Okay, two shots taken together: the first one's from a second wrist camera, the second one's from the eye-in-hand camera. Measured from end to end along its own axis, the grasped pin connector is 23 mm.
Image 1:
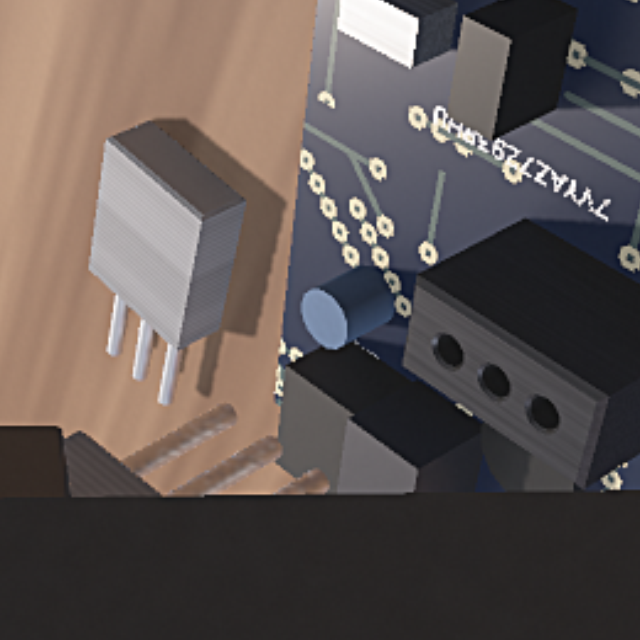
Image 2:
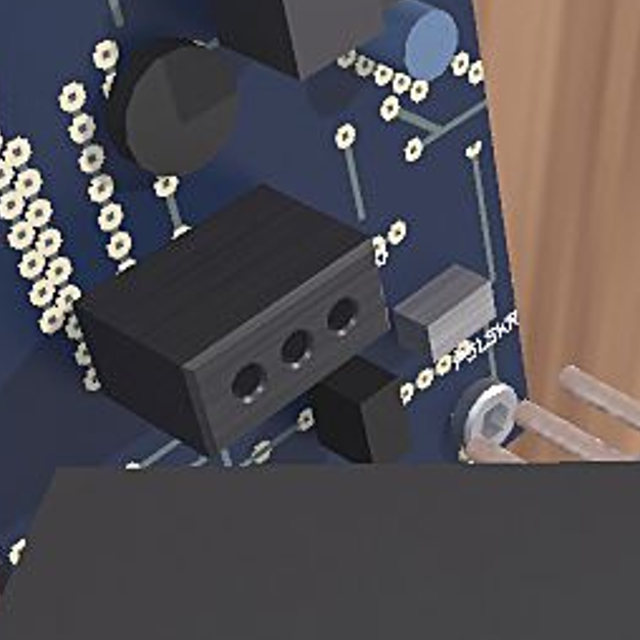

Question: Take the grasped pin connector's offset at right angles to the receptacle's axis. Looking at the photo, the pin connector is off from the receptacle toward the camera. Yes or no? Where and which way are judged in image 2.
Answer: No
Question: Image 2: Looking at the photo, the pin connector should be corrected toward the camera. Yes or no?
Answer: Yes
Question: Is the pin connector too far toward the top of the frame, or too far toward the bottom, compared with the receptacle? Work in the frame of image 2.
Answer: Too far toward the top
